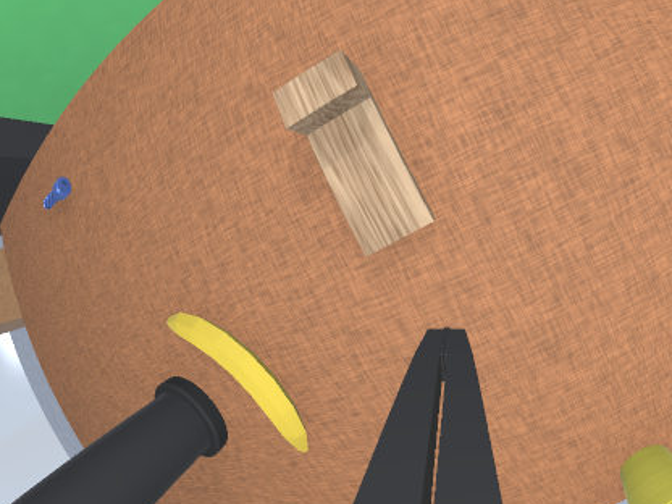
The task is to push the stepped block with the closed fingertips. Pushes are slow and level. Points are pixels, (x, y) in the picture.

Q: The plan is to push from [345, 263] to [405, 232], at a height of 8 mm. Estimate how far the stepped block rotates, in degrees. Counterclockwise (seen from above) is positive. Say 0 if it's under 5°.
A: 24
